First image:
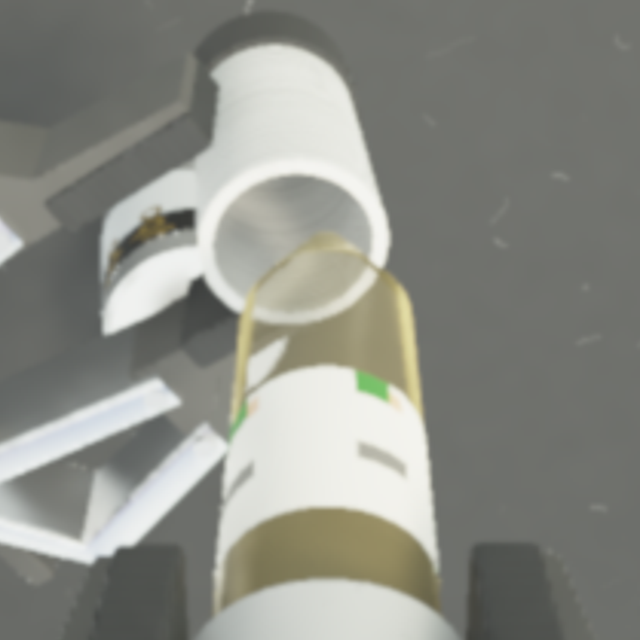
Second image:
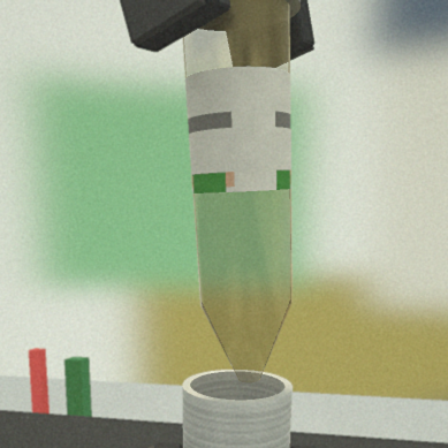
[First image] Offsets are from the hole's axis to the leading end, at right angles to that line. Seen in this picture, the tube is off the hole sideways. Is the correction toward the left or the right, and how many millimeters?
Toward the left, 5 mm
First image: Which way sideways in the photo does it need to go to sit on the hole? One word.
left
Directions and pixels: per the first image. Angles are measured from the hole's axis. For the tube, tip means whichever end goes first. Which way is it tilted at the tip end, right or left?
right
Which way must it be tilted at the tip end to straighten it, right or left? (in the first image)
left
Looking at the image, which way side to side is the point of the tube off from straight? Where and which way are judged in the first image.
Right
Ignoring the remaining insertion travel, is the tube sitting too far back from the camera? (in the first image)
Yes.
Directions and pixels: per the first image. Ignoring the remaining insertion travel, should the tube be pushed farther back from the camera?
No.
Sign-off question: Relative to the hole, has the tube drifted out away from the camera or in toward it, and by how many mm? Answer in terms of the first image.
Out away from the camera, 1 mm
